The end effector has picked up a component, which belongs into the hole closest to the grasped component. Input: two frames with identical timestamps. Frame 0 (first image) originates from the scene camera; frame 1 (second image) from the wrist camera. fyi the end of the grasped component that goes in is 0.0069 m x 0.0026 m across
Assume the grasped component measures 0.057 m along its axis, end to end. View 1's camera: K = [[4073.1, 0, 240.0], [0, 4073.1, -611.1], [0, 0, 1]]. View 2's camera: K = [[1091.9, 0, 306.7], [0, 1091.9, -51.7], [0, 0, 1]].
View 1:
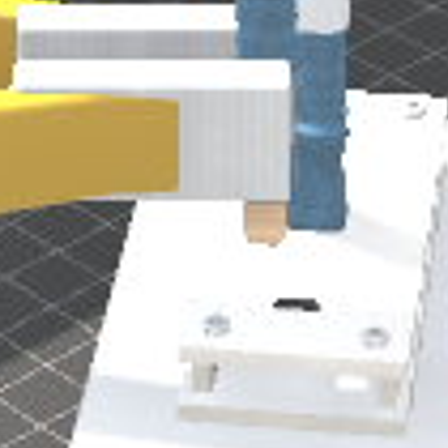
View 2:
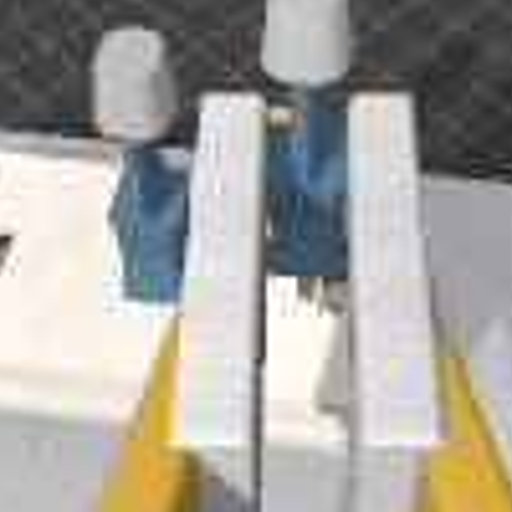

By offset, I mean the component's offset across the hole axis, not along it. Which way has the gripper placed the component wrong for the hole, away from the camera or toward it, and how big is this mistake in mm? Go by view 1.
Away from the camera, 3.6 mm.

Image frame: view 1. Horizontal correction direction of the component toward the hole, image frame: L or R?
R

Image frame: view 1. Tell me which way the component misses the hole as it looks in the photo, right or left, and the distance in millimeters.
Left, 5.2 millimeters

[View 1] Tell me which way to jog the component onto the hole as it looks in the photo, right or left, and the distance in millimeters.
Right, 5.2 millimeters
